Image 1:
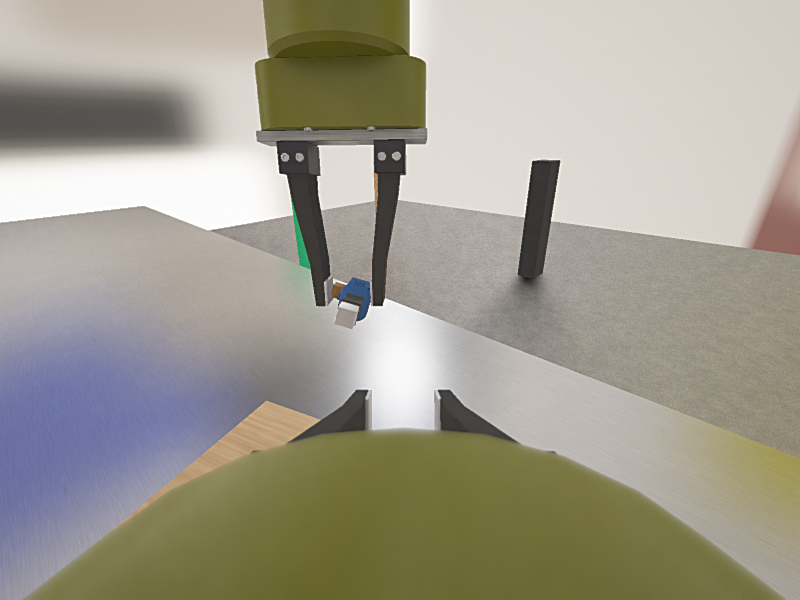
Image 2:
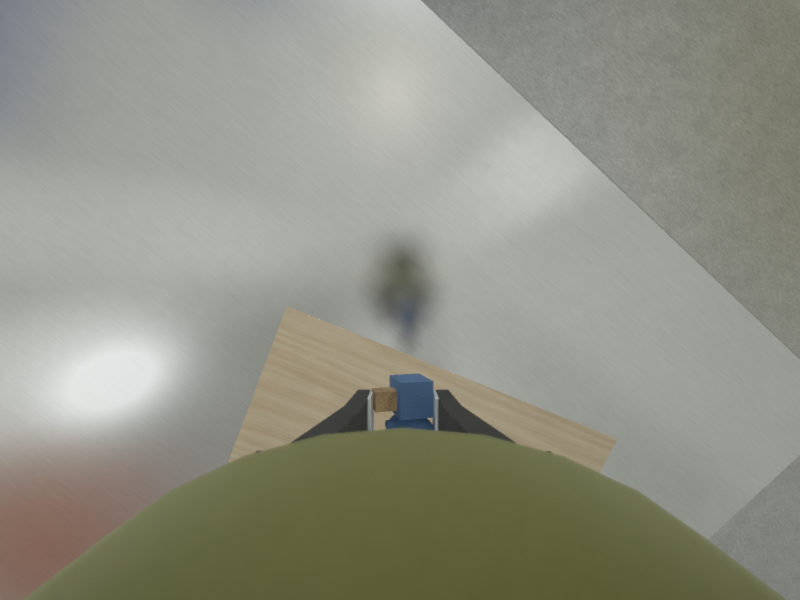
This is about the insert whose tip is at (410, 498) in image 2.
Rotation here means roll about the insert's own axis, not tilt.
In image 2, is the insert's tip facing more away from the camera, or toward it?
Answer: Away
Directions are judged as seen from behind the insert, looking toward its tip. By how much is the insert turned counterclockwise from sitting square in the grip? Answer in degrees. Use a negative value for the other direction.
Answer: +16
